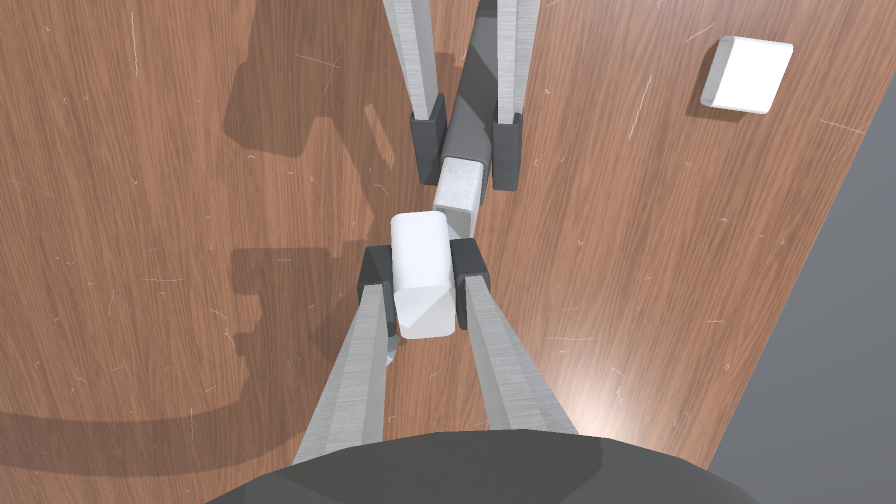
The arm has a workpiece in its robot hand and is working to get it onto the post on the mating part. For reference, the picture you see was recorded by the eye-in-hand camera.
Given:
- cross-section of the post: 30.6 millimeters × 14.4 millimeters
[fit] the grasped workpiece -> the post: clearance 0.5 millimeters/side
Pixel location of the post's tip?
x=452, y=228

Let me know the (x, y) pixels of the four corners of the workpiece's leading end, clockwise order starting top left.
x=389, y=213, x=446, y=209, x=446, y=267, x=398, y=271

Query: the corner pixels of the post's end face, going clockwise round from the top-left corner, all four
x=432, y=203, x=474, y=210, x=470, y=249, x=434, y=243

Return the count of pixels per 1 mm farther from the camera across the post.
1.3

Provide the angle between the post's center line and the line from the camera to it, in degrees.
63

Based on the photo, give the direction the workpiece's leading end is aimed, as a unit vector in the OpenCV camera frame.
[-0.10, -0.81, 0.57]

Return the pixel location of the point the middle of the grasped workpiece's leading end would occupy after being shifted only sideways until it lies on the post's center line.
x=448, y=247

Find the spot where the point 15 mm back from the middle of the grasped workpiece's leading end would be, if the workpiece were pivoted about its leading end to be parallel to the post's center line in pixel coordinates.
x=411, y=280

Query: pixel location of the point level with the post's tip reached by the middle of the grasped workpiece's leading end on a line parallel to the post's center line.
x=425, y=223

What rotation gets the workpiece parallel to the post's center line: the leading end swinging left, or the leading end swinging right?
Right

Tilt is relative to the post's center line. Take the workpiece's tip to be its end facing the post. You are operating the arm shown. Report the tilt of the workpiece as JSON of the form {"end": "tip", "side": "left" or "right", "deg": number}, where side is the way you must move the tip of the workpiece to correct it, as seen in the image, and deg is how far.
{"end": "tip", "side": "right", "deg": 15}

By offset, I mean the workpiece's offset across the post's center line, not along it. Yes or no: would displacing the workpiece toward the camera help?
Yes

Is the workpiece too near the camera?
No

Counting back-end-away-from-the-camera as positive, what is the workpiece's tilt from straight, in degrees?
-13 degrees

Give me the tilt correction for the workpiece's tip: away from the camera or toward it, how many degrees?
Toward the camera, 13°

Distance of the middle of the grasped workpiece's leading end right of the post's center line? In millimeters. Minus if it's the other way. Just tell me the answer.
-10.3

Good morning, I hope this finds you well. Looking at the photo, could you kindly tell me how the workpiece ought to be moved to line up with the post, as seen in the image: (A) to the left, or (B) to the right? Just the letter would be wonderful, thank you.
B

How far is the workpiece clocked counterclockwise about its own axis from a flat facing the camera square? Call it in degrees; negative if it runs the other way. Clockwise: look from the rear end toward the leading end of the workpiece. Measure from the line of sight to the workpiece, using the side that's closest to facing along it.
0

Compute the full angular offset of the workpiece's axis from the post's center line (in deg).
20
